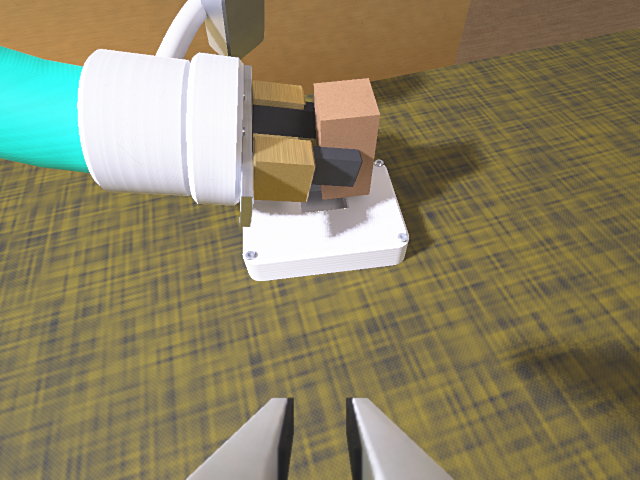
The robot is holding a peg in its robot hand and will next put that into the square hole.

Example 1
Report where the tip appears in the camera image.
(342, 179)
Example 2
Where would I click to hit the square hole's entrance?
(322, 192)
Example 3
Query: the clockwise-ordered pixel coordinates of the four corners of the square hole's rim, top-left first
(297, 179), (340, 175), (347, 206), (301, 212)
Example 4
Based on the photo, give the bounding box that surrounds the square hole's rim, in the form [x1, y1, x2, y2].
[297, 175, 347, 212]
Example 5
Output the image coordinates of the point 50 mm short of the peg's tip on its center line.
(344, 122)
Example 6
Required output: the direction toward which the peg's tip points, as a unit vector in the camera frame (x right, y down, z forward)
[0.03, 0.53, 0.85]
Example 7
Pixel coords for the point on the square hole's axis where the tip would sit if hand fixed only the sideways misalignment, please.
(321, 182)
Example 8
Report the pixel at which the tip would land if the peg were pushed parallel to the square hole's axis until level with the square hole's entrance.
(342, 189)
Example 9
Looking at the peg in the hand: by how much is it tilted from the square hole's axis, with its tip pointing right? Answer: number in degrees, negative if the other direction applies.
-1
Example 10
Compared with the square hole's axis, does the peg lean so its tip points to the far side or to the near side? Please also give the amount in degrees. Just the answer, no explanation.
far side, 5°
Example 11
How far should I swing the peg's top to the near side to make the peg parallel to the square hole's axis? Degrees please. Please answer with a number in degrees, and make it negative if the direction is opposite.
-5
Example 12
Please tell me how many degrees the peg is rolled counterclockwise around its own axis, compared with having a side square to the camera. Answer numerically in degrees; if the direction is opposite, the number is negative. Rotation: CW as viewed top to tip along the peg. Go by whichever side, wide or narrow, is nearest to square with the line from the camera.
10
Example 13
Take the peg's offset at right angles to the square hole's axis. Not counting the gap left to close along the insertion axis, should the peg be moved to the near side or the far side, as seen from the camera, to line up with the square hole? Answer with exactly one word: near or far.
near
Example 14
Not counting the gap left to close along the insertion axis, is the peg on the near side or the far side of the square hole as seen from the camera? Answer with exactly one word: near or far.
far
